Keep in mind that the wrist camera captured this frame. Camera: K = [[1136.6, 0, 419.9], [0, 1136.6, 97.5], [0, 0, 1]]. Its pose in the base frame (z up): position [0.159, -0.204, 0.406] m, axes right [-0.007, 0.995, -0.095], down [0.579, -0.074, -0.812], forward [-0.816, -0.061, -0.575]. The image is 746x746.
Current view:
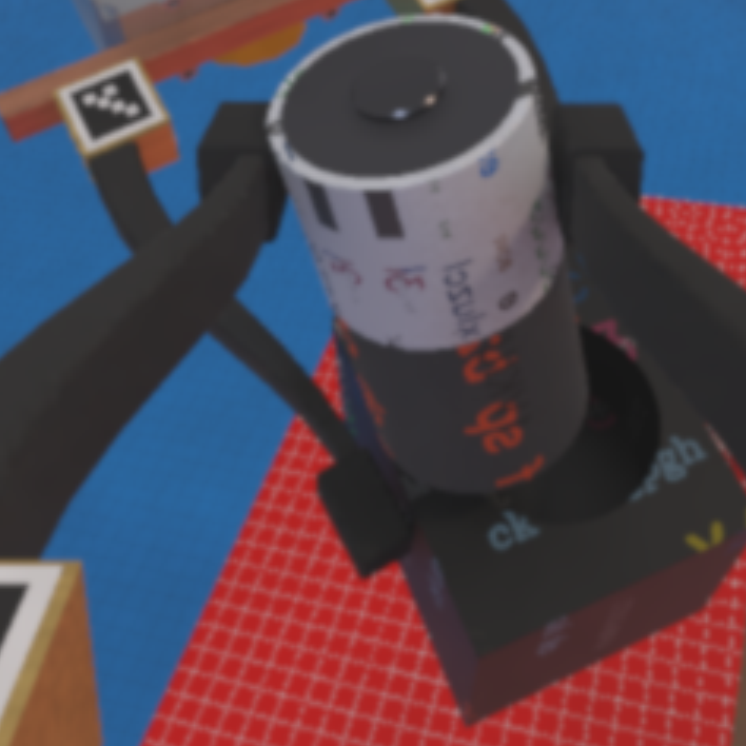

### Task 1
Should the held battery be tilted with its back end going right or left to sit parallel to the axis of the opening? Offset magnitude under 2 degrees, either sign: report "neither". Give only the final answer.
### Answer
right

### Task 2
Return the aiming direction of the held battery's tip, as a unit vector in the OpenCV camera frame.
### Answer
[0.19, 0.77, 0.61]

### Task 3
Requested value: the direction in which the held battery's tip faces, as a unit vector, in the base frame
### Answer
[-0.06, 0.10, -0.99]

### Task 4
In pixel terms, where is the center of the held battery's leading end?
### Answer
(480, 398)

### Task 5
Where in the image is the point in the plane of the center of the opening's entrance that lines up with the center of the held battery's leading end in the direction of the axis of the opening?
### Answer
(478, 411)

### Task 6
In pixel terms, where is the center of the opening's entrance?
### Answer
(552, 415)

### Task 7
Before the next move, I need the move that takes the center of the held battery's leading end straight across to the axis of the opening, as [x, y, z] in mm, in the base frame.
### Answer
[0.5, 11.5, -1.3]

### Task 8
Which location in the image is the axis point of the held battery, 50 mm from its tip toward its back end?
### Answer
(416, 159)

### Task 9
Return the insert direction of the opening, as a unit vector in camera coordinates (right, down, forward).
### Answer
[0.00, 0.63, 0.77]

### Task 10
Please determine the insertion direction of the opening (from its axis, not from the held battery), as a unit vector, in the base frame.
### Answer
[-0.27, -0.10, -0.96]

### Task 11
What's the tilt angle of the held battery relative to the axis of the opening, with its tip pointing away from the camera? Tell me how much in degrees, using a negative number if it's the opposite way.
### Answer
-10

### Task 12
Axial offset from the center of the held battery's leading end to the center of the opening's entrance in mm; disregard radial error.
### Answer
4.9 mm

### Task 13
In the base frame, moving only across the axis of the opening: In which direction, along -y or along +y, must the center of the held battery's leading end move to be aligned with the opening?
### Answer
+y

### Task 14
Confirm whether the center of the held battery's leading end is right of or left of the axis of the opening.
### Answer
left

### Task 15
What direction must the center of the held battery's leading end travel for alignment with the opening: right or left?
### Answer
right

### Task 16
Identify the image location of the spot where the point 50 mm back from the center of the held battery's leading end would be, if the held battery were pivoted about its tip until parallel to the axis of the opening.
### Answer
(498, 219)

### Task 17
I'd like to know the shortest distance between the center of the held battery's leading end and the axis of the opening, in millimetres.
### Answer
11.6 mm
